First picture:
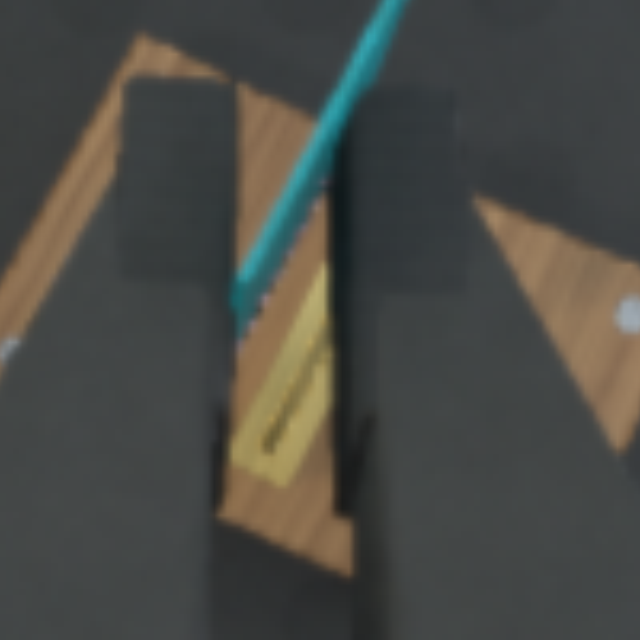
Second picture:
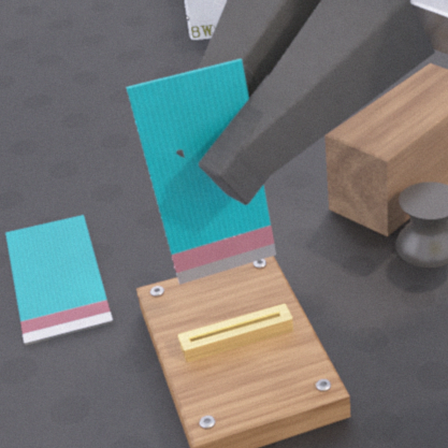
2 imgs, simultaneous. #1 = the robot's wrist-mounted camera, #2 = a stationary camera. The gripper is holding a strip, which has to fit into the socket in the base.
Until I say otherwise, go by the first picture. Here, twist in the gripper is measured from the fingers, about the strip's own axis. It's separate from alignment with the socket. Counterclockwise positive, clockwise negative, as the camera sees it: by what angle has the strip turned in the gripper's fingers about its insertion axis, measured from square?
-25°
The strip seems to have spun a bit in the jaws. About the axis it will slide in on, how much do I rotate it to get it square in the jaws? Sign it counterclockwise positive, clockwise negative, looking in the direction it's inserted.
25°
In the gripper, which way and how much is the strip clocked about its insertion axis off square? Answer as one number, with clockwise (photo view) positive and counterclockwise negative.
25°
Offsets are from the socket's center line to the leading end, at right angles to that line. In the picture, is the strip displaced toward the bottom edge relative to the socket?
No
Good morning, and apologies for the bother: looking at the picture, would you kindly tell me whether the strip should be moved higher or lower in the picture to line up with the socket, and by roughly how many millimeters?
Lower, by 4.2 mm
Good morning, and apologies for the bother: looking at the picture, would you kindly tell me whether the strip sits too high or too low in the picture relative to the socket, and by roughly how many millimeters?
Too high, by 4.2 mm
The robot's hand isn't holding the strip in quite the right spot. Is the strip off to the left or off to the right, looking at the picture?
It's off to the left.
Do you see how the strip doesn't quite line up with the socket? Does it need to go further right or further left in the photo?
It needs to go further right.
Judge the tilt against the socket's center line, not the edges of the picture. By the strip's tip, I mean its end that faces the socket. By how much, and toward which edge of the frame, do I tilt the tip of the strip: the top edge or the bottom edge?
3° toward the top edge
